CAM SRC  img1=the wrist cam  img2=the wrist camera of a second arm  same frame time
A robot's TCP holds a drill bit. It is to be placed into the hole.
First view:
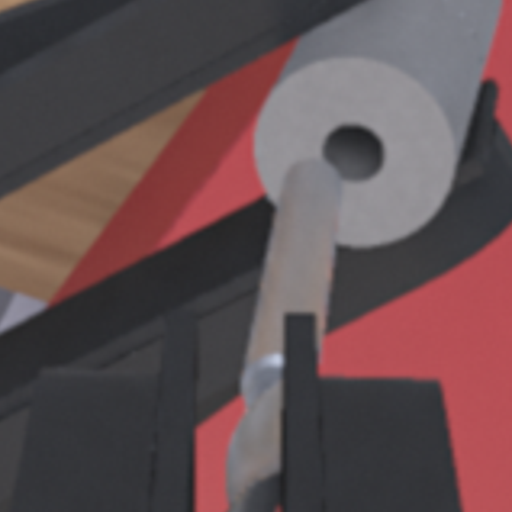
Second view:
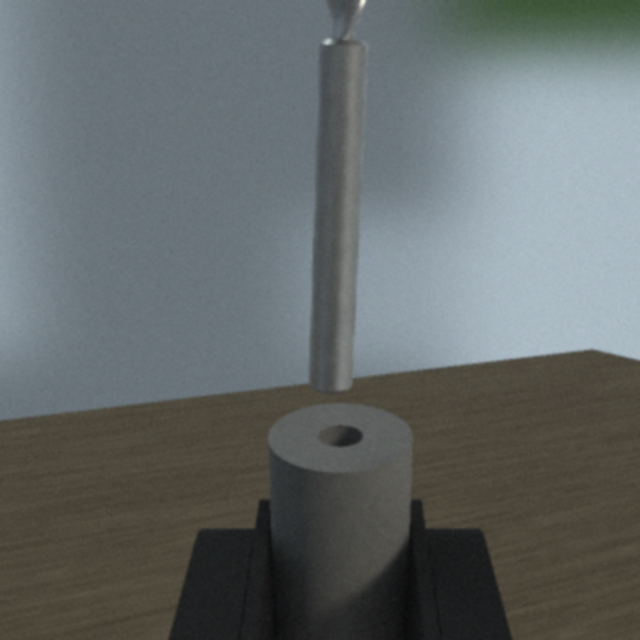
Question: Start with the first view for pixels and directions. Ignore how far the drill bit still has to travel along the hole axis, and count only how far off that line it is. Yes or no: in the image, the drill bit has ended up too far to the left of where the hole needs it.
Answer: Yes
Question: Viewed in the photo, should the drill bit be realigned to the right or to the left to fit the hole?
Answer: Right
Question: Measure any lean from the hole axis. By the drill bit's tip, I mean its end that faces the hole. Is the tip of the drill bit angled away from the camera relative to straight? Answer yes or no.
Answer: yes
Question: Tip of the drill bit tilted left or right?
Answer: Left
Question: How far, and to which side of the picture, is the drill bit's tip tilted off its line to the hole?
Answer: 5° to the left
